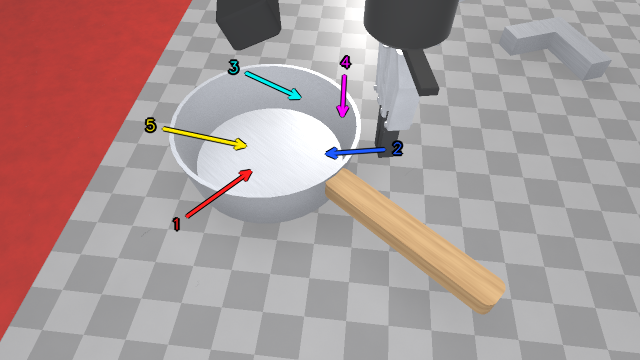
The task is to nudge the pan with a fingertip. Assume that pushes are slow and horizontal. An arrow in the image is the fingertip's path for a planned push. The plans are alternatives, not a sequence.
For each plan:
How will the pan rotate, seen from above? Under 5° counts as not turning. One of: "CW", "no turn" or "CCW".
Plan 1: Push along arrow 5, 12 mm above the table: no turn
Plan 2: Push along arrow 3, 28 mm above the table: CW
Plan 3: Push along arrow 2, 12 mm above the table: no turn
